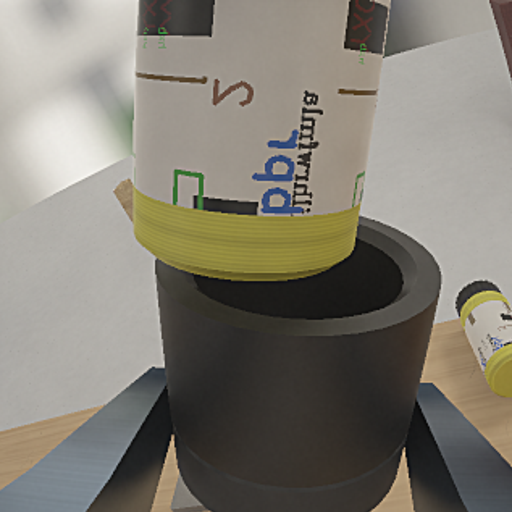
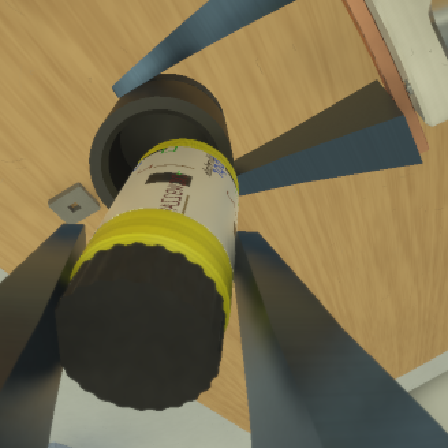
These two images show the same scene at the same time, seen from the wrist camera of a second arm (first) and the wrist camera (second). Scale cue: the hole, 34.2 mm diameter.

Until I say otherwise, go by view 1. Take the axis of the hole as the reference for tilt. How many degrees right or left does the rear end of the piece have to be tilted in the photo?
4° left.

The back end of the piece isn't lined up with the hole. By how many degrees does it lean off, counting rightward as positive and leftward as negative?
+4°

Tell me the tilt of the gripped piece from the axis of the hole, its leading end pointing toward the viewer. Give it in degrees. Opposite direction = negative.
4

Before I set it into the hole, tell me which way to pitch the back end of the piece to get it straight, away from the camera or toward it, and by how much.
Toward the camera by 4°

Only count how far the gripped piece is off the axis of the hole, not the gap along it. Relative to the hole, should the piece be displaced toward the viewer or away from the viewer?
Away from the viewer

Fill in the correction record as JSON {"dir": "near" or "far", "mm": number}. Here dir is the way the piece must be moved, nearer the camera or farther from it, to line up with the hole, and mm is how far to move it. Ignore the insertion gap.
{"dir": "far", "mm": 3.6}
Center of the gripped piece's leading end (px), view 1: (243, 241)
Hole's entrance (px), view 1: (299, 256)
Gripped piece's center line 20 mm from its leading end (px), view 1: (254, 111)
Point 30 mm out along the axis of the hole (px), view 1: (308, 68)
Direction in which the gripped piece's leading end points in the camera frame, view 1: [-0.09, 0.82, 0.57]
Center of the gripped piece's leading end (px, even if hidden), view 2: (185, 187)
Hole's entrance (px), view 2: (160, 167)
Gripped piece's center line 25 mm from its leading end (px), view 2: (174, 224)
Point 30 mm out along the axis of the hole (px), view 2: (152, 209)
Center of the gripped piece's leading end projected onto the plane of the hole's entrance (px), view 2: (185, 183)
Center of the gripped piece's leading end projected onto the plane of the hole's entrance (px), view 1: (243, 264)
